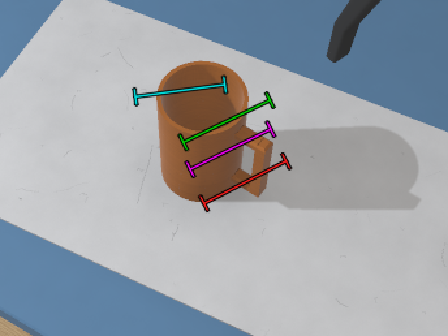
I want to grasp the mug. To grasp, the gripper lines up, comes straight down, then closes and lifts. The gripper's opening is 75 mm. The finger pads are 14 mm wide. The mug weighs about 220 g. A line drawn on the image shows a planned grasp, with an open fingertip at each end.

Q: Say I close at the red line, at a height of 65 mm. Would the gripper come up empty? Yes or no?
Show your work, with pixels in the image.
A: Open fingertips: [204, 203] and [286, 161]
Way in: clear.
The fingers overlap it by 25 mm from their tips.
They only catch its edge, so the first finger pushes it aside.
Answer: Yes
